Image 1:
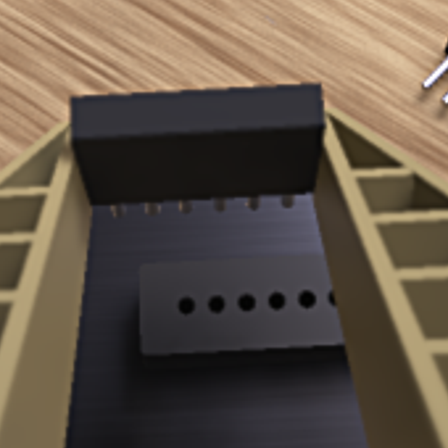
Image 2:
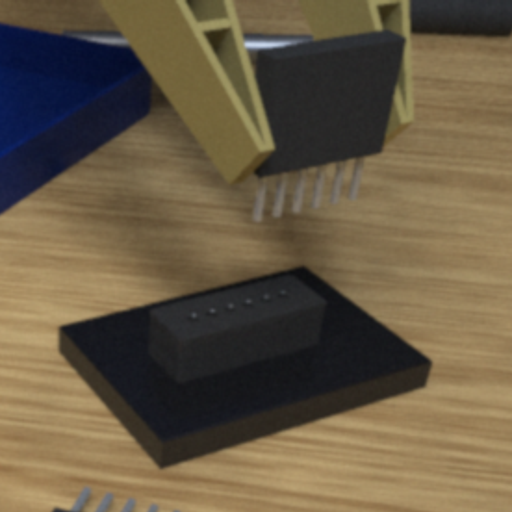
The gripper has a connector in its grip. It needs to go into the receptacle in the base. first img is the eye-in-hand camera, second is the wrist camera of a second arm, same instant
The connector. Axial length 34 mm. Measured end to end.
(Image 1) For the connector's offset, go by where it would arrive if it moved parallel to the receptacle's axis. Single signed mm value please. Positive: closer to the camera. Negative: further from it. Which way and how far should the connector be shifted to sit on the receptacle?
7
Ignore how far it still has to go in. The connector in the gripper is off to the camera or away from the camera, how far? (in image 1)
Away from the camera, 7 mm.
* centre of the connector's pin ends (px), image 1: [203, 206]
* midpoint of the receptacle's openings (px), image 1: [261, 301]
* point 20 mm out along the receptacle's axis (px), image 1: [265, 265]
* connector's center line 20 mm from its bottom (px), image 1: [199, 154]
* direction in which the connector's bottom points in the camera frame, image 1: [0.02, 0.48, 0.88]
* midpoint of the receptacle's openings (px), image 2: [239, 306]
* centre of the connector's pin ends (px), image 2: [305, 208]
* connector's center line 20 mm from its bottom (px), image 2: [321, 114]
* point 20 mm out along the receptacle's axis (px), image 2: [248, 226]
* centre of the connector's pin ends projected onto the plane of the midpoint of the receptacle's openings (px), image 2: [288, 313]
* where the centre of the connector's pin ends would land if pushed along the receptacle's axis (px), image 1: [205, 259]
